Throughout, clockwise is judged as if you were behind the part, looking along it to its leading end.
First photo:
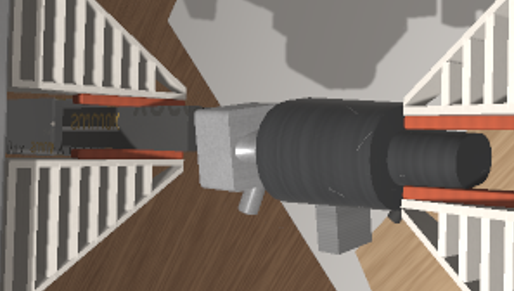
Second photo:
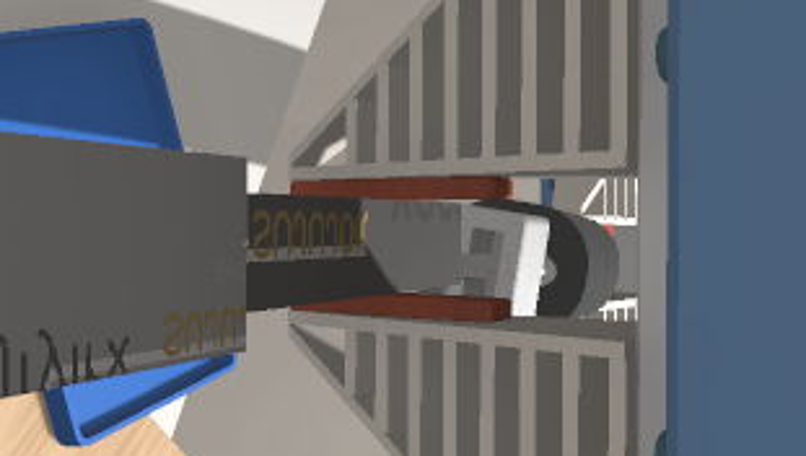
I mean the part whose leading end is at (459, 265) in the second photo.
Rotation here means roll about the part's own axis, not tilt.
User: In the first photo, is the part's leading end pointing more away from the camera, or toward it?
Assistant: away

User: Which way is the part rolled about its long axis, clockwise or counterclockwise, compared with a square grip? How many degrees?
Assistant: 9° counterclockwise
